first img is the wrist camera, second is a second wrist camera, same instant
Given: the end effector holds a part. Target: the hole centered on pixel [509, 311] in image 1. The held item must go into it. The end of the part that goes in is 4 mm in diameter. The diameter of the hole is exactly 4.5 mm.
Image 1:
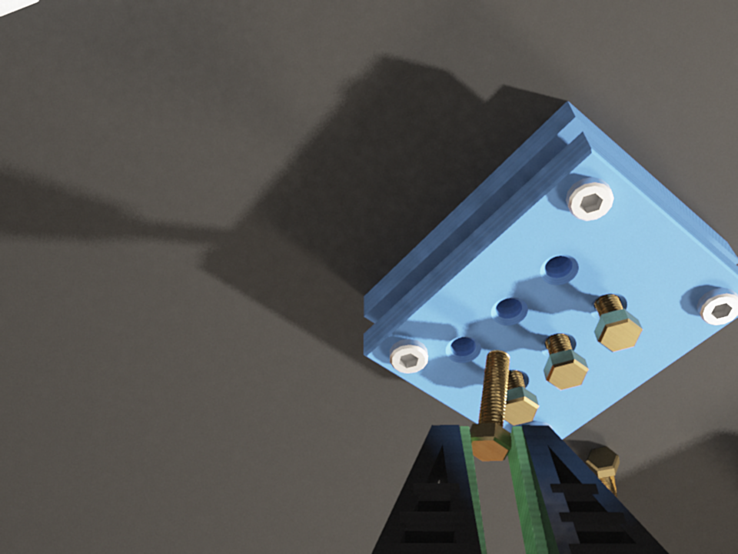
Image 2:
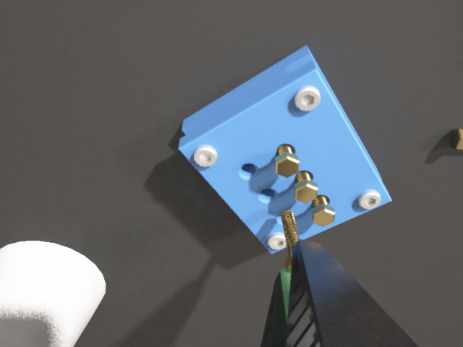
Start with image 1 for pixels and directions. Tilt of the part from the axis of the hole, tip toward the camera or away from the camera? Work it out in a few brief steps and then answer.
Tip at (498, 356)
10 mm back along its center line: (492, 405)
If it were straight, that would be at (507, 400)
The difference has a component of 4.4 px away from the camera
At about 4.45 px/mm, that's 4.4 / 4.45 = 1.0 mm
Its back end leans asin(1.0 / 10) = 6° that way, so its tip points toward the camera
So: Toward
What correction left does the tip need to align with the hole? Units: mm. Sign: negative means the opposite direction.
-3.4
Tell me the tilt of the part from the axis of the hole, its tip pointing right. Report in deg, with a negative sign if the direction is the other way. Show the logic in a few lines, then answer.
Tip at (498, 356)
10 mm back along its center line: (492, 405)
If it were straight, that would be at (507, 400)
The difference has a component of 15.2 px left
At about 6.41 px/mm, that's 15.2 / 6.41 = 2.4 mm
Its back end leans asin(2.4 / 10) = 14° that way, so its tip points right
So: 14
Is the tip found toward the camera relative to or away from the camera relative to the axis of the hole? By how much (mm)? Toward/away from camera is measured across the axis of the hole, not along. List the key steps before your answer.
Image 1: tip at (498, 356), hole at (509, 311)
Image 2: tip at (286, 213), hole at (267, 196)
Let g be the gap along the axis, d the offset away from image 1's camera, and s the offset to the right in image 1
s ≈ -3.4 mm
In image 1 it looks 7.0 mm out along the axis: 0.65 g + 0.76 d + 0.02 s = 7.0
In image 2 it looks 5.0 mm across the axis (right is positive): 0.99 d + 0.17 s = 5.0
Solving: g = 4.3 mm, d = 5.6 mm
So: 5.6 mm away
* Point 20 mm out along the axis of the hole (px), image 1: (529, 398)
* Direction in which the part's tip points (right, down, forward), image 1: [0.20, -0.70, 0.68]
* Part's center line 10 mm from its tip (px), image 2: (292, 242)
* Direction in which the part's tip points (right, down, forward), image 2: [-0.09, -0.77, 0.63]
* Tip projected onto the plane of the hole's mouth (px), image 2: (285, 204)
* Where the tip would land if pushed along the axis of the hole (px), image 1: (494, 340)
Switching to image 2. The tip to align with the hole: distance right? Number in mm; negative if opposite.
-4.9
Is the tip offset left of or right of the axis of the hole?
Right
